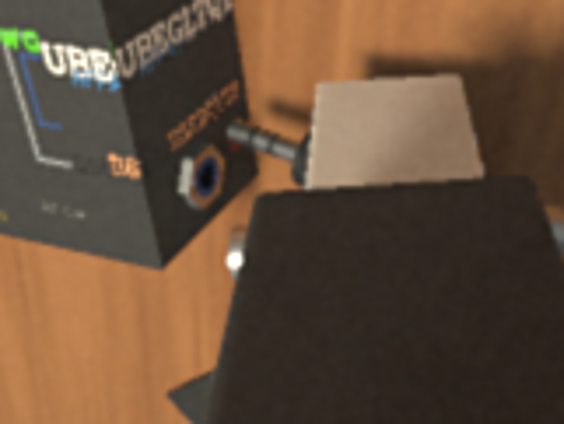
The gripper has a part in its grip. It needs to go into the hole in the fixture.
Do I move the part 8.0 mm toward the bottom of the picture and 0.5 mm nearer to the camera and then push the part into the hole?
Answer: No. Tilt the part's back end 10° toward the top of the picture, pivoting on its tip. Then make that move, and slide it straight in.
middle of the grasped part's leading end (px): [232, 128]
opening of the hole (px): [207, 176]
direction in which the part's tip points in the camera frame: [-0.89, -0.32, 0.33]
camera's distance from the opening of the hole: 14.4 cm
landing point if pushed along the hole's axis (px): [218, 126]
